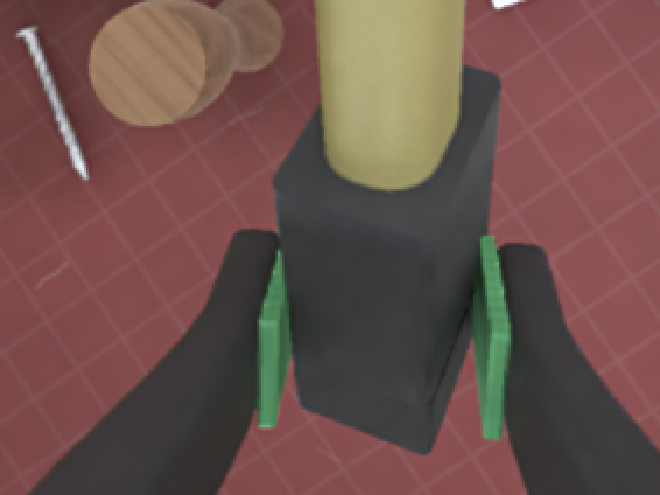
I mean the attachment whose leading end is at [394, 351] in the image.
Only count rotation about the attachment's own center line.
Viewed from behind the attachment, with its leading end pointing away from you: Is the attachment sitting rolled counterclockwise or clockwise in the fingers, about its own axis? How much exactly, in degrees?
19° clockwise
